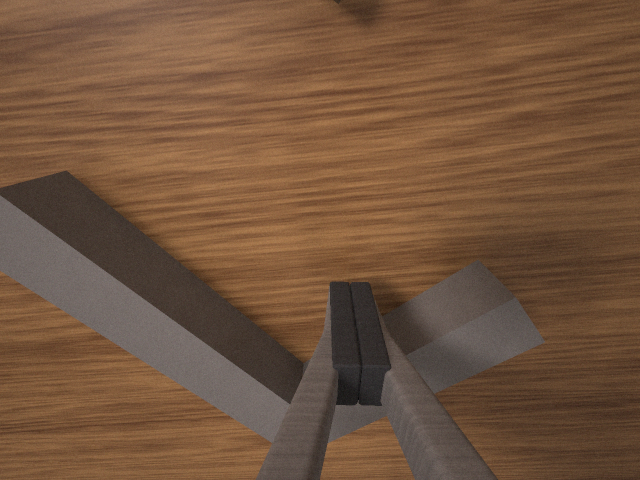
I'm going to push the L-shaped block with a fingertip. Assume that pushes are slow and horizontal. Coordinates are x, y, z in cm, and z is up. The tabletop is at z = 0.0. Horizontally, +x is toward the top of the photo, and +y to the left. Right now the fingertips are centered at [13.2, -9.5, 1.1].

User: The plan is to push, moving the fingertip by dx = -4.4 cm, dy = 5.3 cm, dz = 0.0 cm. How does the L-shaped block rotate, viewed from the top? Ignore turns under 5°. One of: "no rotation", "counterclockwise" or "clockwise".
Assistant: no rotation
